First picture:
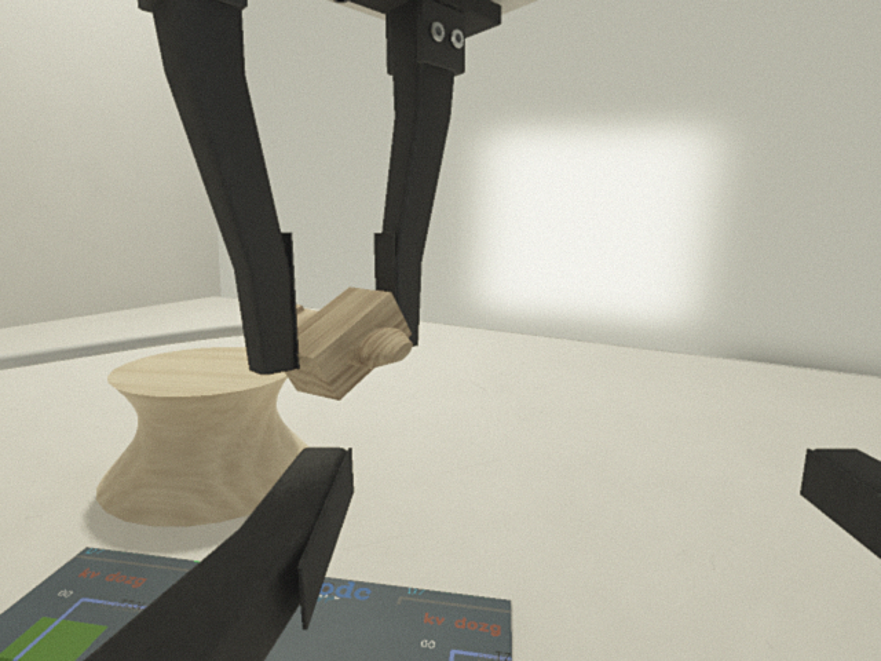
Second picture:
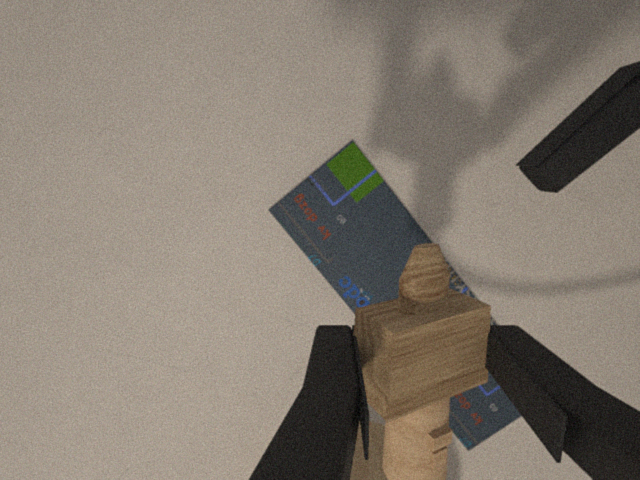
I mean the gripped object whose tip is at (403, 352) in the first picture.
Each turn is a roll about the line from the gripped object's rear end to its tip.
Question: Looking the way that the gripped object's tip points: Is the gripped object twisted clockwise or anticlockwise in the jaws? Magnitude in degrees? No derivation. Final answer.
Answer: 29 degrees clockwise
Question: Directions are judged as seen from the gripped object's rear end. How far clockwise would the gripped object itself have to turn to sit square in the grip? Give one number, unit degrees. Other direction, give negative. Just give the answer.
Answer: -29
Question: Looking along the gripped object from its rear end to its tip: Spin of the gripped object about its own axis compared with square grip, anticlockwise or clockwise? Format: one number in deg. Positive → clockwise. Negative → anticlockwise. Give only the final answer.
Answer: 29
